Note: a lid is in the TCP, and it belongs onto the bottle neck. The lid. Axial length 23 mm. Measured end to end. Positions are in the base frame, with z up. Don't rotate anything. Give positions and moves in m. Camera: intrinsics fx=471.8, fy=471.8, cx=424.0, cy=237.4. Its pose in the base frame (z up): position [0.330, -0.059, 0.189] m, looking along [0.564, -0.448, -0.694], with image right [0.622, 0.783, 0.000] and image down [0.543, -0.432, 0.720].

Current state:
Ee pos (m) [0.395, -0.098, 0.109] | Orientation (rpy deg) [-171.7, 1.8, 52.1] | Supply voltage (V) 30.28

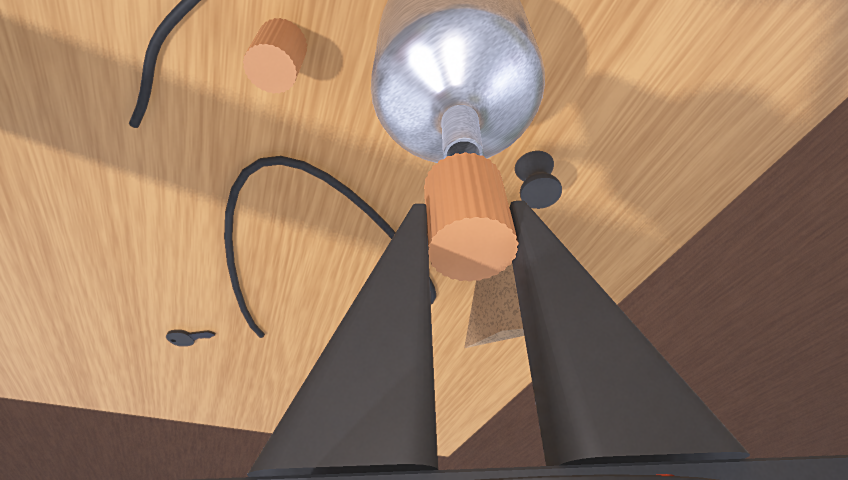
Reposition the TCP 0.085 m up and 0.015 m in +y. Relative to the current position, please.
[0.000, 0.015, 0.085]

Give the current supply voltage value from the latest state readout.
30.28 V

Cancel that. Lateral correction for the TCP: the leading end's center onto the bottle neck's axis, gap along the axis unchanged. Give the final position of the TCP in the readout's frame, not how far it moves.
[0.401, -0.101, 0.109]
